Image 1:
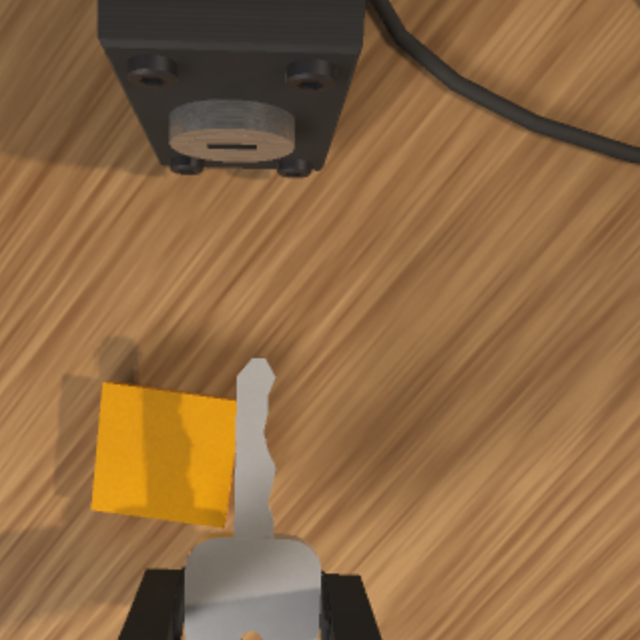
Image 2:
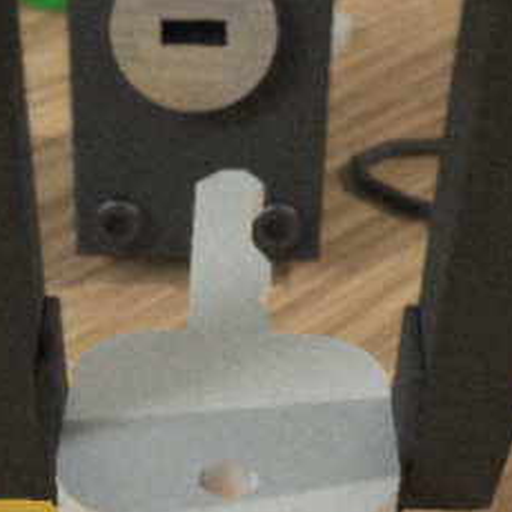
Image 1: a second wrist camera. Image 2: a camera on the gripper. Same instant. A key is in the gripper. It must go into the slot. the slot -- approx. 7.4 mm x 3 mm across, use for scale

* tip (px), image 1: (258, 357)
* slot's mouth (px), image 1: (232, 146)
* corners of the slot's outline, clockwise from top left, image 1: (206, 143), (257, 144), (257, 149), (207, 148)
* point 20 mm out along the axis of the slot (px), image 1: (229, 289)
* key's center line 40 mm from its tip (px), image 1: (252, 591)
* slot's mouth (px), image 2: (193, 32)
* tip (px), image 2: (233, 182)
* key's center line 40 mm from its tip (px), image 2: (228, 425)
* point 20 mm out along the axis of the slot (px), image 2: (186, 98)
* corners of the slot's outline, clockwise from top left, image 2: (159, 18), (227, 19), (226, 46), (160, 45)
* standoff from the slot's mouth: 30.1 mm
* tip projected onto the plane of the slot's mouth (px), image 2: (236, 72)
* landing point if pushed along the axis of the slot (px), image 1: (264, 155)
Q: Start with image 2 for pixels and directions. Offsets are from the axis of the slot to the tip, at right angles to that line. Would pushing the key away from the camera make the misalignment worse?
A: Yes
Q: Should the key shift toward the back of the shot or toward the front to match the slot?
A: Toward the front
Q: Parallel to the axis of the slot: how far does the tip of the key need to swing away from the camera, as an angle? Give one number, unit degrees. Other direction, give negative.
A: 2
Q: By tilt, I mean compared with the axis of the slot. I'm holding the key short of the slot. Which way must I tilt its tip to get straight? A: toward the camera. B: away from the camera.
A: B
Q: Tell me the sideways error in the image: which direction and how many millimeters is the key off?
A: Right, 5.1 mm
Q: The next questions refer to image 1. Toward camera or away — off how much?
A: 4.4 mm away from the camera.
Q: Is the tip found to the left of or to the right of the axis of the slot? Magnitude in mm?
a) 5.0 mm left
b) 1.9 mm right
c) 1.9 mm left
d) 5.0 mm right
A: d
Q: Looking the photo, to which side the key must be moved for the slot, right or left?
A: Left
